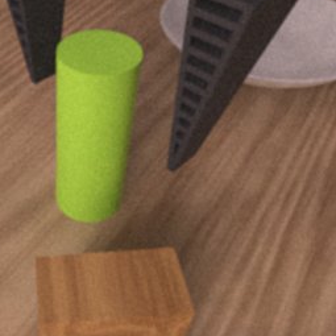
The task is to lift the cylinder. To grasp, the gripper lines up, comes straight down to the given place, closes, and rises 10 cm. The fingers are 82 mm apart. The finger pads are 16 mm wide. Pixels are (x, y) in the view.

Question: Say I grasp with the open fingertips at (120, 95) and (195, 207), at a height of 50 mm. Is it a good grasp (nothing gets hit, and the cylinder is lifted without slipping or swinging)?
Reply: No.
